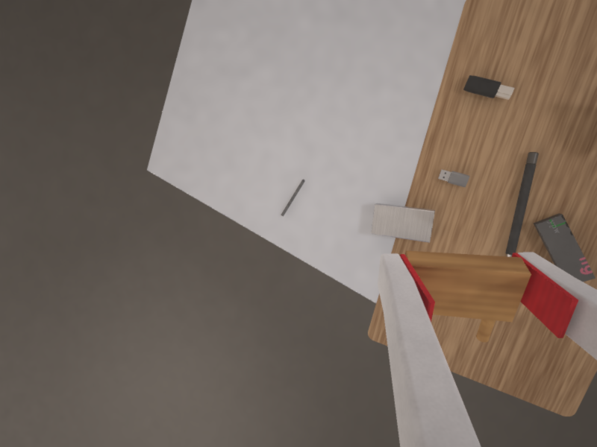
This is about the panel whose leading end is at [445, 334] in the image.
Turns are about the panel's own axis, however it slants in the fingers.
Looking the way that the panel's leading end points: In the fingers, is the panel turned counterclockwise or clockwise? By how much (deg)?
clockwise, 12°
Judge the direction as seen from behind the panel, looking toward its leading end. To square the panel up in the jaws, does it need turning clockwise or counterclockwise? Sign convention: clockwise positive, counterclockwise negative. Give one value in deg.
-12
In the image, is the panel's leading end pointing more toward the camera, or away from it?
away
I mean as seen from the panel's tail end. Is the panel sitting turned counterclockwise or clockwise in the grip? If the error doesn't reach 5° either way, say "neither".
clockwise
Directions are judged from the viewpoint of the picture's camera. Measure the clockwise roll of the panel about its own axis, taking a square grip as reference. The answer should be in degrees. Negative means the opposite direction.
12
